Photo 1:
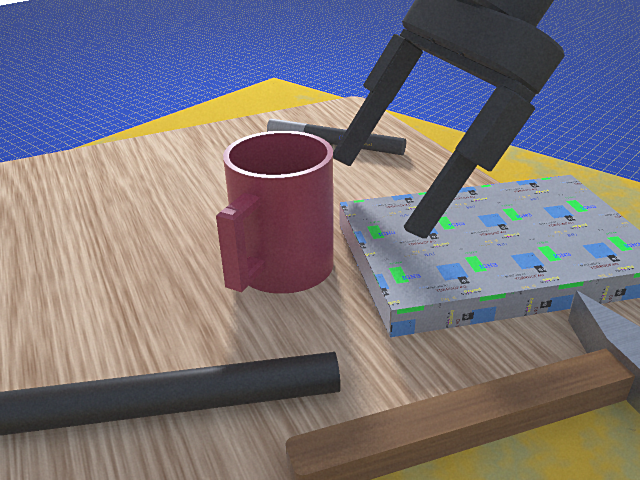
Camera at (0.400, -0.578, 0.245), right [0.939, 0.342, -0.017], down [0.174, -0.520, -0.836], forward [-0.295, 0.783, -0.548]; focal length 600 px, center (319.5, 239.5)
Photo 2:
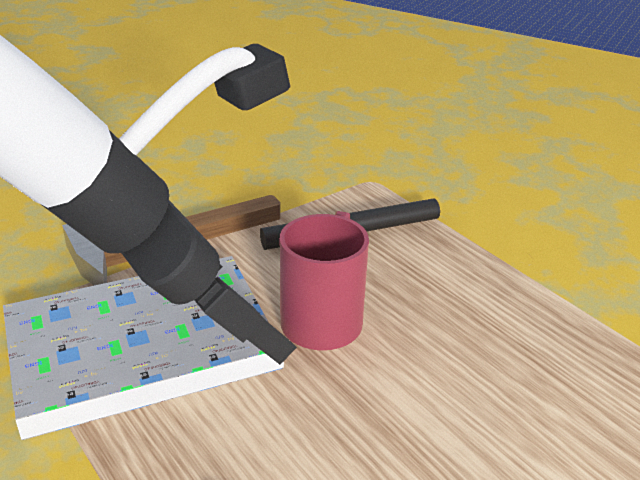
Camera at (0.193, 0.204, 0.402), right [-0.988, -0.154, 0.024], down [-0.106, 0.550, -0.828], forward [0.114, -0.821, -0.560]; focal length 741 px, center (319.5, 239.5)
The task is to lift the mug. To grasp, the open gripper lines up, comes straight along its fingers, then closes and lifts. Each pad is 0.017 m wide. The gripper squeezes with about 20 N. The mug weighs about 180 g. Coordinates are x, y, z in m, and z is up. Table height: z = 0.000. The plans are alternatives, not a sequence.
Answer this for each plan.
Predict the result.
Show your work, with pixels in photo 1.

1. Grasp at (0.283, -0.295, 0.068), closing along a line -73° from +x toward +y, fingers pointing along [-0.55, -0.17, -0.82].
Open fingertips: (294, 258) and (309, 164)
Their height above the table: 0.068 m
Way in: a finger hits the mug at (324, 141).
Answer: A finger hits the mug on the way in.

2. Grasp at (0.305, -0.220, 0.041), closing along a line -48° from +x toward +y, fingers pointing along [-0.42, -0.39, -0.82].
Open fingertips: (341, 163) and (411, 232)
Their height above the table: 0.041 m
Way in: clear.
Between the pads: nothing. They close 0.032 m to the side of it.
Answer: The fingers miss it, and close on air.

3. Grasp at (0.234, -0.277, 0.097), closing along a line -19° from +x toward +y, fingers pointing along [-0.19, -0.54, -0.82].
Open fingertips: (179, 117) and (305, 160)
Their height above the table: 0.097 m
Way in: clear.
Between the pads: nothing. They close 0.010 m short of it.
Answer: The fingers miss it, and close on air.

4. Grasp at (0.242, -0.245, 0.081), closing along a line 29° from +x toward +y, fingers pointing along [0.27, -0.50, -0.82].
Open fingertips: (190, 149) and (353, 136)
Their height above the table: 0.081 m
Way in: clear.
The fingers overlap it by 0.009 m from their tips.
They meet a corner or a slope.
That's too steep for friction to hold.
Answer: It slips out of the fingers as they lift.

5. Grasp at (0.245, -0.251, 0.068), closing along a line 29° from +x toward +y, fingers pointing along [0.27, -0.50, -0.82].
Open fingertips: (192, 172) and (354, 159)
Their height above the table: 0.068 m
Way in: clear.
The fingers overlap it by 0.024 m from their tips.
Width at the pads: 0.063 m
Once gripped, the pads press on it about 20° from head-on.
Weight: about 180 g
Center of mass: (277, 222)
The pads can hold that.
Answer: It's held firmly, and lifts cleanly.

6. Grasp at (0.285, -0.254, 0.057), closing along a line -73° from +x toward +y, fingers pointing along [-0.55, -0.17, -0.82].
Open fingertips: (326, 235) and (333, 154)
Their height above the table: 0.057 m
Way in: clear.
The fingers overlap it by 0.015 m from their tips.
They meet a corner or a slope.
That's too steep for friction to hold.
Answer: It slips out as the fingers close.

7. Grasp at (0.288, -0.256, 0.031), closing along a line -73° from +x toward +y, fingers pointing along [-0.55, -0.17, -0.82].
Open fingertips: (331, 275) and (336, 188)
Their height above the table: 0.031 m
Way in: clear.
The fingers overlap it by 0.011 m from their tips.
They meet a corner or a slope.
That's too steep for friction to hold.
Answer: It slips out as the fingers close.
